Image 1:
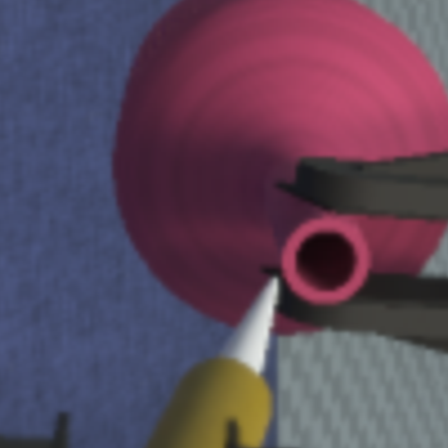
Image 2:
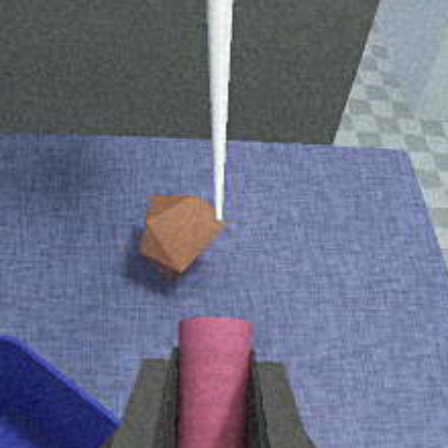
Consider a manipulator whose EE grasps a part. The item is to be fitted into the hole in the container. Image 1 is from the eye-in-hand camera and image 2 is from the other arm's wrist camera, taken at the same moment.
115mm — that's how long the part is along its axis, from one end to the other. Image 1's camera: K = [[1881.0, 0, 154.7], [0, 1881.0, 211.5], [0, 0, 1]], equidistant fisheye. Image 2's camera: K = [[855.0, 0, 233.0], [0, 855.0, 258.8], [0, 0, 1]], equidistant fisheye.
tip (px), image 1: [273, 282]
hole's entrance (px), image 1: [326, 260]
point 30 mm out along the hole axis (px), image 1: [346, 313]
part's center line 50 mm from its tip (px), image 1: [226, 394]
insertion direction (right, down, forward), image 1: [0.01, -0.18, 0.98]
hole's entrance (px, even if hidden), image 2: [214, 323]
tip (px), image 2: [218, 220]
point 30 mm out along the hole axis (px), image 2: [219, 147]
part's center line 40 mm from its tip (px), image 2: [219, 36]
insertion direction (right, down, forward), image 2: [-0.02, 0.97, -0.25]
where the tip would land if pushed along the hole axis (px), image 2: [215, 332]
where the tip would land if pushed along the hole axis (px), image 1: [265, 250]
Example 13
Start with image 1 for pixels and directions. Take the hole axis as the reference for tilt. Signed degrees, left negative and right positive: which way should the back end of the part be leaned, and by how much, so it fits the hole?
+8°
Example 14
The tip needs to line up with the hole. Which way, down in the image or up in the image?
down
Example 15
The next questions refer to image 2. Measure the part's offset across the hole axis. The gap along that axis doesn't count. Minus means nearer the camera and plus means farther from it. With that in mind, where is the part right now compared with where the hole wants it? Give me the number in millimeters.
+8.0 mm
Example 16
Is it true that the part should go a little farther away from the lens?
No
